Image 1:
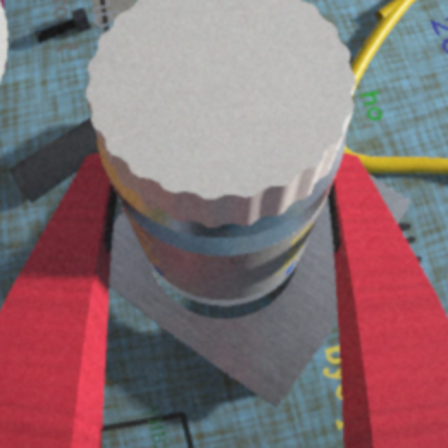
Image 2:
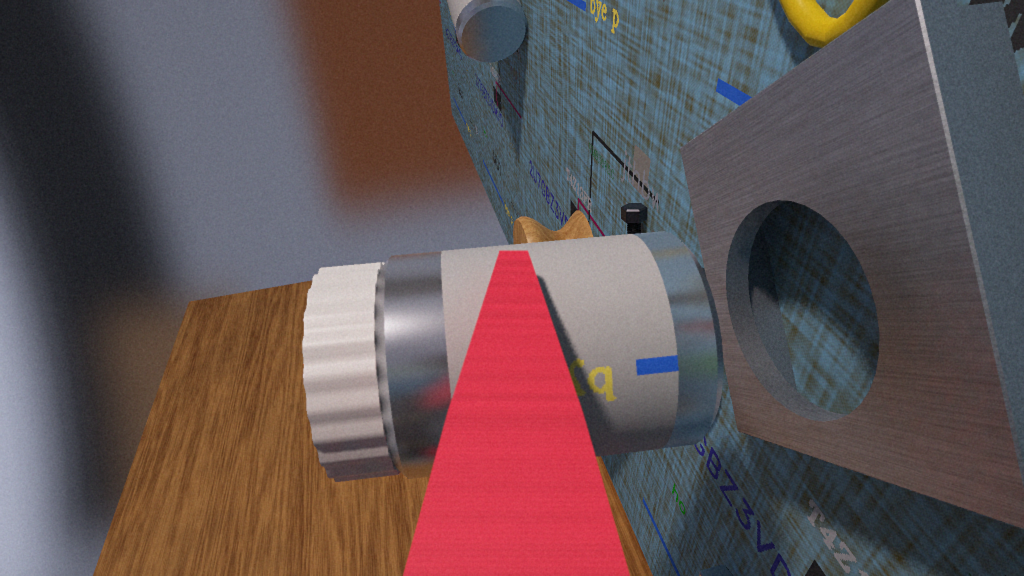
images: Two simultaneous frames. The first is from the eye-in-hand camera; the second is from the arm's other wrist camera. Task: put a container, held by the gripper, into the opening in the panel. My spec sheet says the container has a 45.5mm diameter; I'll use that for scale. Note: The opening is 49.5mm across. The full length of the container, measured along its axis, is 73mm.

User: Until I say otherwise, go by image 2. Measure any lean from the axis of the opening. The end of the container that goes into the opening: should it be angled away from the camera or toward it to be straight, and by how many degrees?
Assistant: Away from the camera, 3.8°
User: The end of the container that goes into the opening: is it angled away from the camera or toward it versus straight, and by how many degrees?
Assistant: Toward the camera, 3.8°
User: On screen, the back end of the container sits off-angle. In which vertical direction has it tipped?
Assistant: Up
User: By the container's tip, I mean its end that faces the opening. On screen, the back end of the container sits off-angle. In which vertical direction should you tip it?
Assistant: Down
